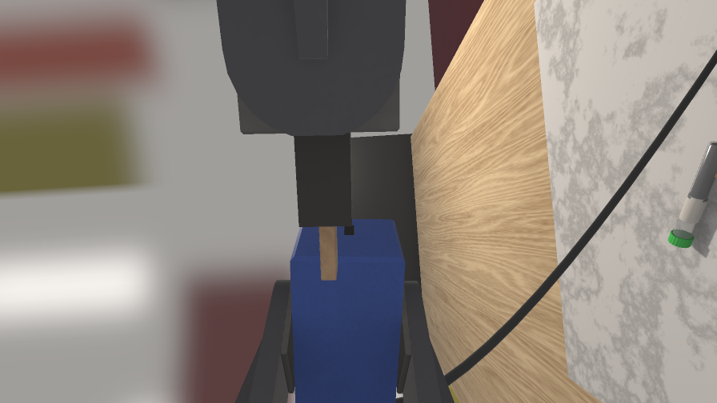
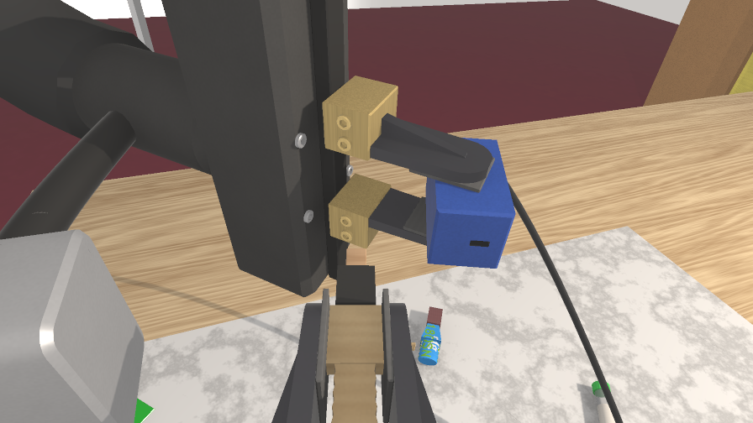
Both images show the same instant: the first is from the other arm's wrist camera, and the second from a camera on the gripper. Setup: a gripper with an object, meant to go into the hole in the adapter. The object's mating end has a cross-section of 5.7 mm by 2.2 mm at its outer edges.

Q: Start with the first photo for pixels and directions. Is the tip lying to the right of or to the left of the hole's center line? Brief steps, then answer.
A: Tip at (329, 272), hole at (349, 229)
Gap along the axis ≈ 9.5 mm
Pushed straight in, it lands at (329, 324)
Its miss has a component of 17.5 px to the left
Scale that way ≈ 4.94 px/mm
Offset = 17.5 / 4.94 = 3.5 mm
Answer: left
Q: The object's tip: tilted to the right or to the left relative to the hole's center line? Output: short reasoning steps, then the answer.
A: Tip at (329, 272)
10 mm back along its center line: (327, 208)
If it were straight, that would be at (329, 210)
The difference has a component of 2.5 px to the left
At about 6.96 px/mm, that's 2.5 / 6.96 = 0.4 mm
Its tail end leans asin(0.4 / 10) = 2° that way, so its tip points to the right
Answer: right
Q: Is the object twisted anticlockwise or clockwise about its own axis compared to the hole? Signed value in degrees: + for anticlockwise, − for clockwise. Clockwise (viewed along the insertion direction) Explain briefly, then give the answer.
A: Across its tip, its midline runs from (322, 272) to (337, 272)
Matched to the hole, that would run from (322, 272) to (337, 272)
So it's rolled about 0°
Answer: 0
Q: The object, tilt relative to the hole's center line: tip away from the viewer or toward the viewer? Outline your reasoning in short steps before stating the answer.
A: If it were straight, the object would be seen about 60° from end-on
It's seen about 66° from end-on
Its tail end leans 66 - 60 = 6° away from the viewer, so its tip points toward the viewer
Answer: toward
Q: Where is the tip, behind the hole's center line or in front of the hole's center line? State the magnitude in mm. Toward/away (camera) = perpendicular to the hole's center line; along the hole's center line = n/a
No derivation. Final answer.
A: in front, 37.1 mm
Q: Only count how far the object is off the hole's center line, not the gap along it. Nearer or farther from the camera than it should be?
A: nearer
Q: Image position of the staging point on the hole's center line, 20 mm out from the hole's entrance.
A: (350, 150)
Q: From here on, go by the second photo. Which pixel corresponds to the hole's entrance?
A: (479, 243)
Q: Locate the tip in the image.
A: (356, 251)
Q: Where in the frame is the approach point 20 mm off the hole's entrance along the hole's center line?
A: (487, 296)
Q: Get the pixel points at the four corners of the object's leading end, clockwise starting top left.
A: (346, 248), (366, 248), (366, 253), (346, 253)
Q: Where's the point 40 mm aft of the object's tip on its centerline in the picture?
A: (354, 382)
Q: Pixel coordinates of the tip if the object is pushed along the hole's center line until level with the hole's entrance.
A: (359, 228)
